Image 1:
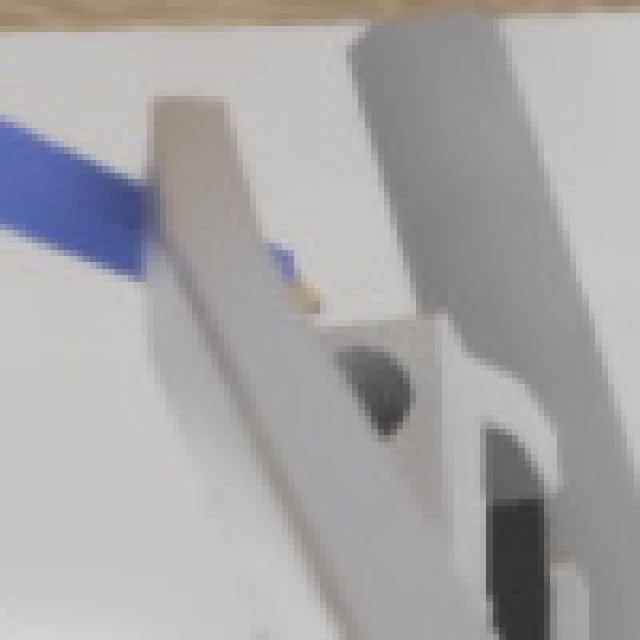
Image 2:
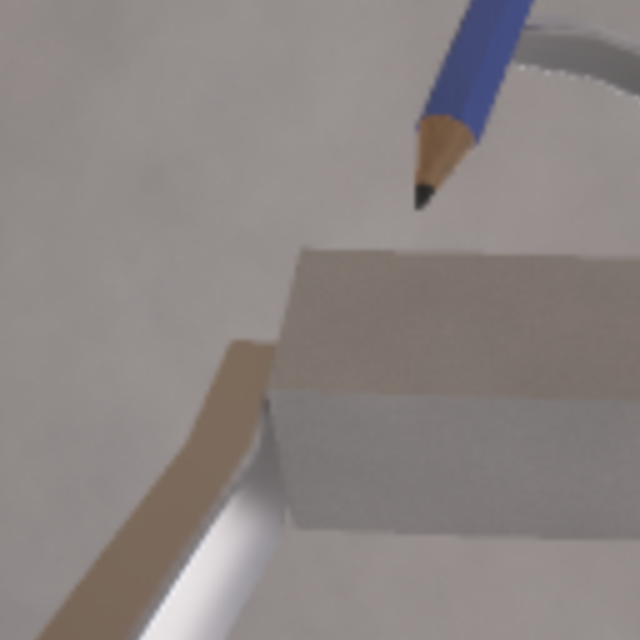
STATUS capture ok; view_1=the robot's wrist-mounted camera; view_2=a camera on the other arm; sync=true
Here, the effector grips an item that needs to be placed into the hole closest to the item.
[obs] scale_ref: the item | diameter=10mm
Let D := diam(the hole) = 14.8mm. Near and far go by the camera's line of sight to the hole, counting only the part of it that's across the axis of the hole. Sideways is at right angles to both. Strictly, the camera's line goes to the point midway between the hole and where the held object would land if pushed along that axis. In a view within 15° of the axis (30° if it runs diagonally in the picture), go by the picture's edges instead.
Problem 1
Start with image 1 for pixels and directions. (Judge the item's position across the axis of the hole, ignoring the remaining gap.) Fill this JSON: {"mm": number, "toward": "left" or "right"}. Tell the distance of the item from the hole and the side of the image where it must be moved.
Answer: {"mm": 2, "toward": "left"}
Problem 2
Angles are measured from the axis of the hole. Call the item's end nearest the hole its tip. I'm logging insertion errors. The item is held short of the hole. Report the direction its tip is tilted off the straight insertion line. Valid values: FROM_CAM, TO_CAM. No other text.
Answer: FROM_CAM
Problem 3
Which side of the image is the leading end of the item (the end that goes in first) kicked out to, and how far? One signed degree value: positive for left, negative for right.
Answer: -17.6°
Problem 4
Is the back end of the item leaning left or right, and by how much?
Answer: Left, 17.6°
